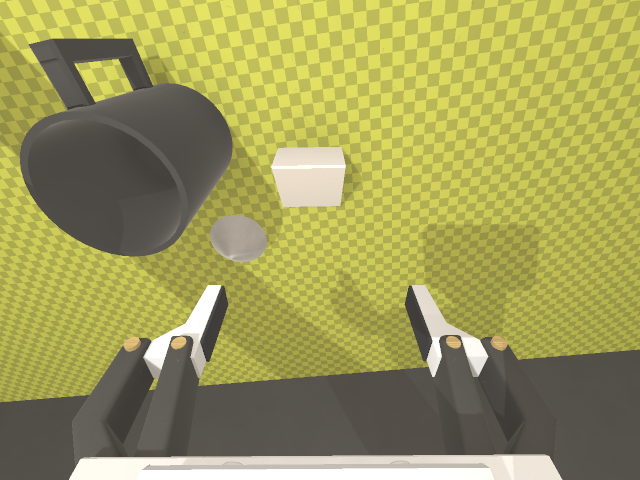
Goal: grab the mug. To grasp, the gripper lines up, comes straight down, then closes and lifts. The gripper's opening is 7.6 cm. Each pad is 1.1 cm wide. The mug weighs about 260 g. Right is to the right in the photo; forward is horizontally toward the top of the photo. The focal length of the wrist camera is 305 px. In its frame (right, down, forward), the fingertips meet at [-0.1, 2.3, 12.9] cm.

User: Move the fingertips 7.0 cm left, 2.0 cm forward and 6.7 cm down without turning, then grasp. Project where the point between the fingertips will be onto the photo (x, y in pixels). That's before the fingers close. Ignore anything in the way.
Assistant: [192, 186]

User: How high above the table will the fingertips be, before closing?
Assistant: 9.1 cm

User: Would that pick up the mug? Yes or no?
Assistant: Yes

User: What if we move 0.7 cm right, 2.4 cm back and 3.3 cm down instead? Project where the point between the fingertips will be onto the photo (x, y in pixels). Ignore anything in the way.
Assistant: [329, 283]

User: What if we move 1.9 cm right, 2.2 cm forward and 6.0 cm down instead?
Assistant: [350, 188]

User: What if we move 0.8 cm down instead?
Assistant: [316, 282]

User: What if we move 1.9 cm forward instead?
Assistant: [316, 258]
